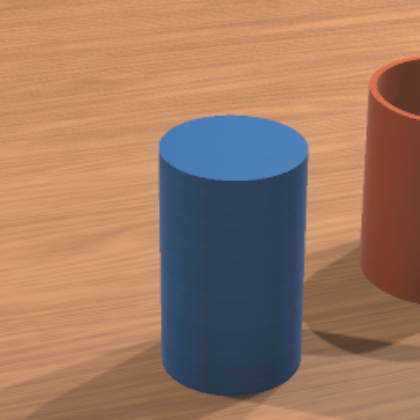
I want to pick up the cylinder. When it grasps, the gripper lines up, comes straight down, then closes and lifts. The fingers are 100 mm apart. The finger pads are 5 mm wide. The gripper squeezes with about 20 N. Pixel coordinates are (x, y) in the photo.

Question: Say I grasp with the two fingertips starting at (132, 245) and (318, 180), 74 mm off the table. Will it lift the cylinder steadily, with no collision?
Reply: Yes.
